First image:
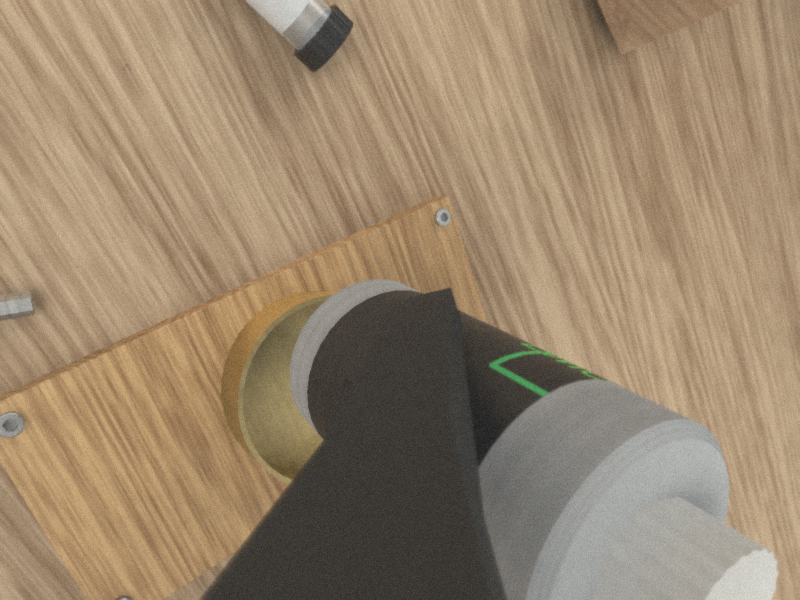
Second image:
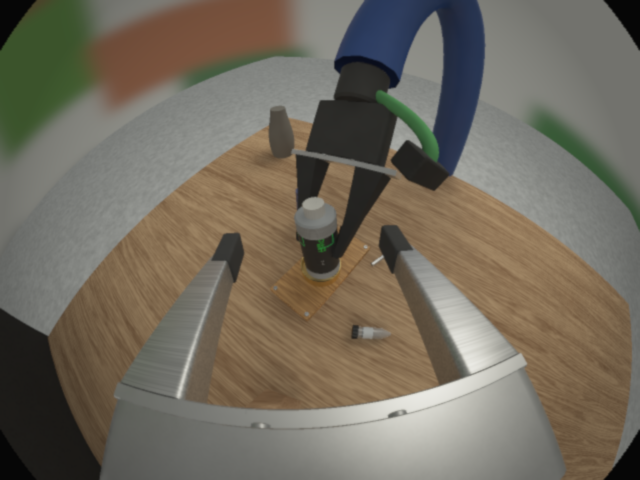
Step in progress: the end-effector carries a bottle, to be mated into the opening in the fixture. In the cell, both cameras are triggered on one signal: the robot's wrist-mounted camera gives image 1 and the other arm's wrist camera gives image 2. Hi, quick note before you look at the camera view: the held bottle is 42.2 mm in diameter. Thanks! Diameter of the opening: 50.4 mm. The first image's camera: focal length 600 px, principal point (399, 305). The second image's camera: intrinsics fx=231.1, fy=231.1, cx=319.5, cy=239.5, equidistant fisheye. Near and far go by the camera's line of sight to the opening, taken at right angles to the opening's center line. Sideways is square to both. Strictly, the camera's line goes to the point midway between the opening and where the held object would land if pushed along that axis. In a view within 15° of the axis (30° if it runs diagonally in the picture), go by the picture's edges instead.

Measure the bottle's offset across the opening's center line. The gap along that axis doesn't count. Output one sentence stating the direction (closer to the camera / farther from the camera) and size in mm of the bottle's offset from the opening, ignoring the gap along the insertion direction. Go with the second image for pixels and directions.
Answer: The bottle is 11.1 mm closer to the camera.
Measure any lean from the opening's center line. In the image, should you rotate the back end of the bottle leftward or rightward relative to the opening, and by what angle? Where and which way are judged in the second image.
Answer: Rightward, 5°
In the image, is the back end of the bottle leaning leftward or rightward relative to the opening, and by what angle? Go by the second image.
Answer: Leftward, 5°
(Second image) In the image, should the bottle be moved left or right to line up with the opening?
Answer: Left
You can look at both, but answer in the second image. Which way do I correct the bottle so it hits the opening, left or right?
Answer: left
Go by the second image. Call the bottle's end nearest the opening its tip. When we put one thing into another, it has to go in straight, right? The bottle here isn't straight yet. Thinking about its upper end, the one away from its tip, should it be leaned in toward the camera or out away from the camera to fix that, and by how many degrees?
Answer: In toward the camera, 10 degrees.
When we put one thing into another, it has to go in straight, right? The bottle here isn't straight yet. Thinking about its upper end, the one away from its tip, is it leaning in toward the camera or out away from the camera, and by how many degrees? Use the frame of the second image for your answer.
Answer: Out away from the camera, 10 degrees.
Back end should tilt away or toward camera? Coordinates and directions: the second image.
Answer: toward
